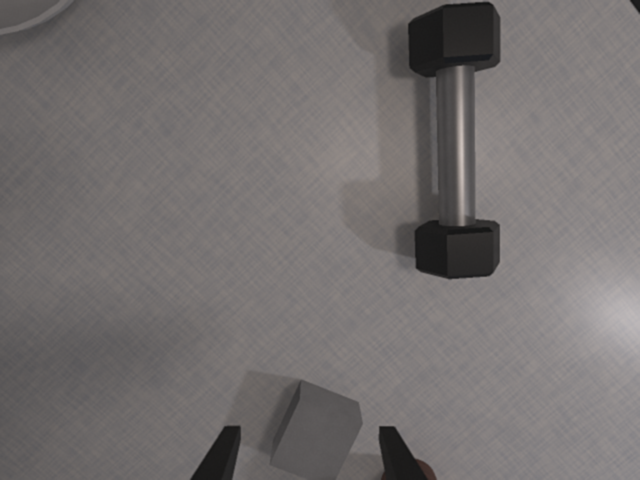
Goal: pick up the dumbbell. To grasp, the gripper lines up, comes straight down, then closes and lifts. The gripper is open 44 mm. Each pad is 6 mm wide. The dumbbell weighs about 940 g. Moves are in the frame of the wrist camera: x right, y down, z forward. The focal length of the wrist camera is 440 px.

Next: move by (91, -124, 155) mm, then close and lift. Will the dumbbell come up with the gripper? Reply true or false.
true
